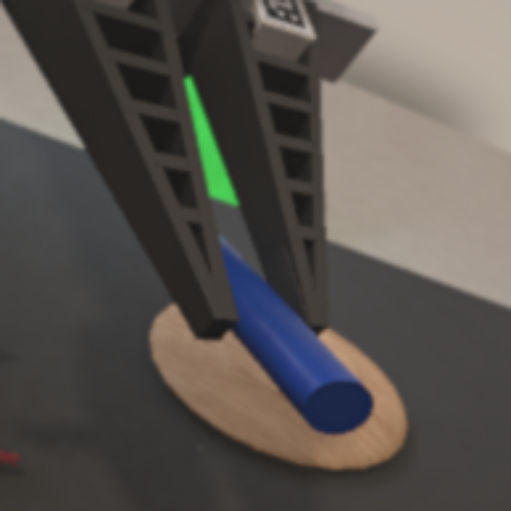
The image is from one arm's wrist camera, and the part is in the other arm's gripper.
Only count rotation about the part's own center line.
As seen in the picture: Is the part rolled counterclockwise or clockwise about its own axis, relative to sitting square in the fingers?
Clockwise
